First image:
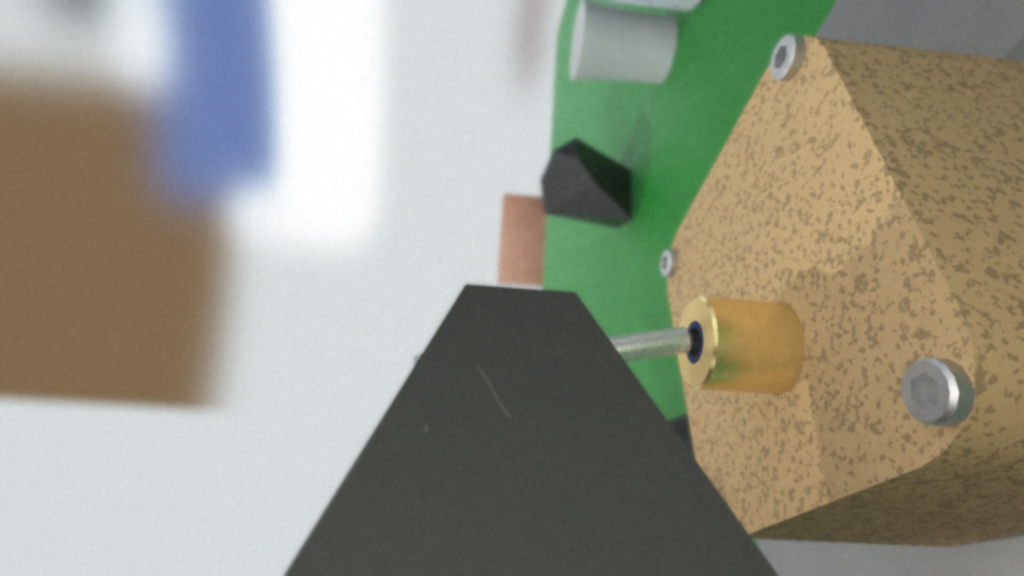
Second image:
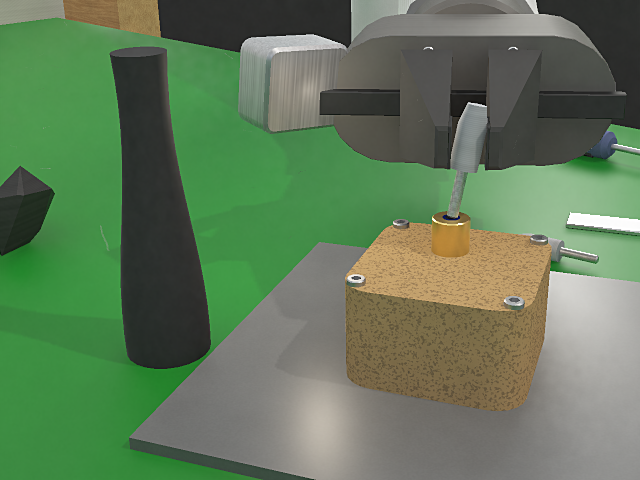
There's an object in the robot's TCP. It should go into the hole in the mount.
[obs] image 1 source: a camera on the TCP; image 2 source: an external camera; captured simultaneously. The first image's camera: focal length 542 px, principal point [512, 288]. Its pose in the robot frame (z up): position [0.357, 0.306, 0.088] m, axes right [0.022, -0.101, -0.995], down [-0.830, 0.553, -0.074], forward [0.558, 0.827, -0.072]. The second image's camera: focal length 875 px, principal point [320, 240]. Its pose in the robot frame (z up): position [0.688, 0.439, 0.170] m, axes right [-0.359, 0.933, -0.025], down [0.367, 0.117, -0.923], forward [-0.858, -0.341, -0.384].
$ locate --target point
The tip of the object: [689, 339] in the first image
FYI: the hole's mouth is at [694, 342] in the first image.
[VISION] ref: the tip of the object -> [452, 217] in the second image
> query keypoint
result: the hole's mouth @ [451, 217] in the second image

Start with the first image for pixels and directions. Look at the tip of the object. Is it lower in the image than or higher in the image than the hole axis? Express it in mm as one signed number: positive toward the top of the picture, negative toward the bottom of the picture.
0.4
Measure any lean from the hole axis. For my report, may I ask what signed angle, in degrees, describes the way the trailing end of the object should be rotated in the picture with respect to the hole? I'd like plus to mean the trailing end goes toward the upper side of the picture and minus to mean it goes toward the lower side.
+12°
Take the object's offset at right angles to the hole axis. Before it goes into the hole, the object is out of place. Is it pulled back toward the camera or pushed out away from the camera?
Pushed out
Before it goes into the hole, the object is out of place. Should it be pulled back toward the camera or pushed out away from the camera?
Pulled back
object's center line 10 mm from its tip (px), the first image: [624, 348]
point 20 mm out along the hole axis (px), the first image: [561, 332]
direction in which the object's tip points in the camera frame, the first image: [0.99, -0.14, 0.04]
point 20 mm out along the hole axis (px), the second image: [453, 164]
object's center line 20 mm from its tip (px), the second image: [464, 163]
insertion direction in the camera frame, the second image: [0.02, 0.92, 0.38]
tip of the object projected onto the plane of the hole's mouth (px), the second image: [452, 218]
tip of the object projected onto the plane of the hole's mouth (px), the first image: [692, 339]
